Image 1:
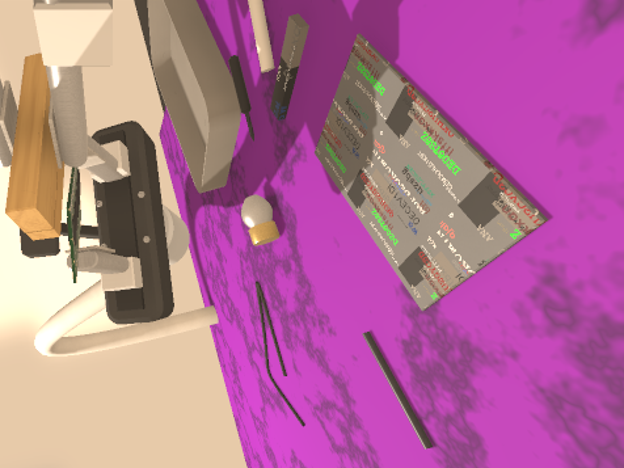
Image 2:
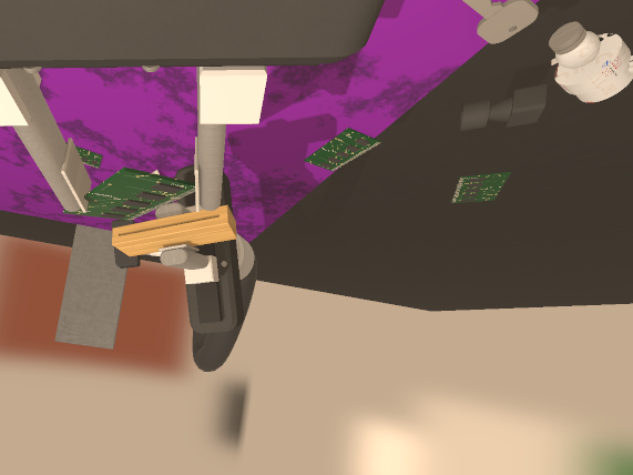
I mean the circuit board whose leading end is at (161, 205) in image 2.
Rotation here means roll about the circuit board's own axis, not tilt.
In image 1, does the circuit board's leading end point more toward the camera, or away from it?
toward

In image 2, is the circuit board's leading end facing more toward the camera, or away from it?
away

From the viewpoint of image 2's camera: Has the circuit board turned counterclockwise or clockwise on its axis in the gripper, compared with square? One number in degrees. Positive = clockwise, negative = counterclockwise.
-6
